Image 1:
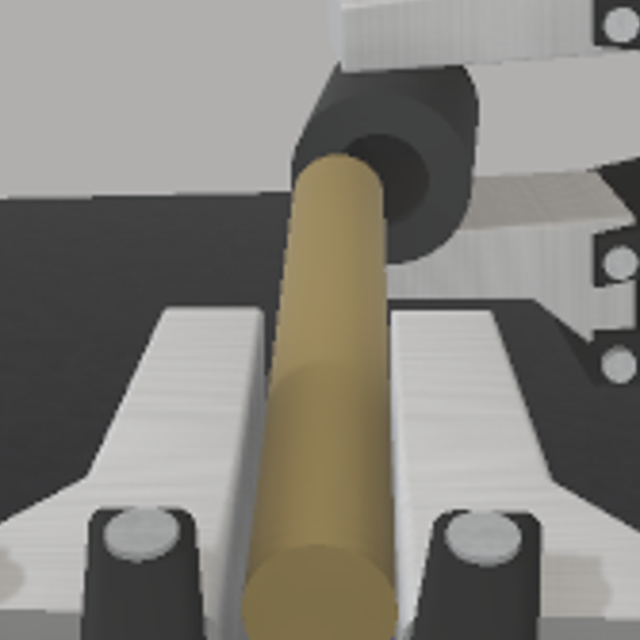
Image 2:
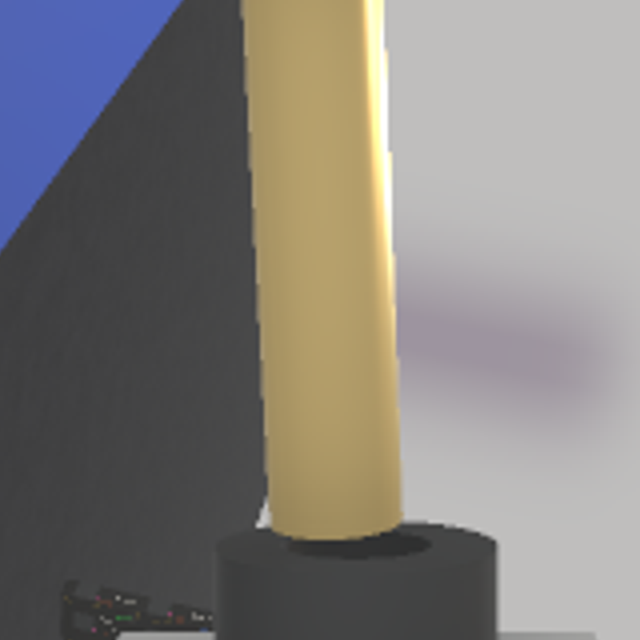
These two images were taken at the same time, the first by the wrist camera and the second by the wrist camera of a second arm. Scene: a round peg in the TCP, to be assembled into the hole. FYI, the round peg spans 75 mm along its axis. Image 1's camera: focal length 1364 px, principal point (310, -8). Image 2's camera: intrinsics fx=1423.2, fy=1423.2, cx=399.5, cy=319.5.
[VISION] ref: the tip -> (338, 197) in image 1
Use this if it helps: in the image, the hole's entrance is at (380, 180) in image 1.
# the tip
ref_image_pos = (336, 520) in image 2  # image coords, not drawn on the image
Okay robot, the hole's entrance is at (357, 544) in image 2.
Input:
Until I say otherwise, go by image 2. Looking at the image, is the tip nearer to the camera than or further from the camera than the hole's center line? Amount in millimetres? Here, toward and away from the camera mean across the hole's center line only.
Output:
5 mm further
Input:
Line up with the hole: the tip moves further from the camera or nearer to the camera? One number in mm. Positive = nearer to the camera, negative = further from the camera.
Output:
5
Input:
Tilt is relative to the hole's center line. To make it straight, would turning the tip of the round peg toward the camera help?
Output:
Yes
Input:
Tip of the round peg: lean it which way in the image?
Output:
Left
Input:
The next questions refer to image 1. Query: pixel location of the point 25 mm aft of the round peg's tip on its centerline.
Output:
(334, 289)
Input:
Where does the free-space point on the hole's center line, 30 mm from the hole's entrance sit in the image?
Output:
(351, 282)
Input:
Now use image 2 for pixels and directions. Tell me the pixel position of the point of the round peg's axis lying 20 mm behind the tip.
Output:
(325, 283)
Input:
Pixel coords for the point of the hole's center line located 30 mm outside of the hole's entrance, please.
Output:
(356, 169)
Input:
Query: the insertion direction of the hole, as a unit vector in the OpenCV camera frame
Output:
[0.00, 1.00, 0.03]
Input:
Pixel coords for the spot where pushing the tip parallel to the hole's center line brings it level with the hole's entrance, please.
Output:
(336, 532)
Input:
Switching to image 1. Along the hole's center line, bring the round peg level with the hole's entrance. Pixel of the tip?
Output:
(339, 194)
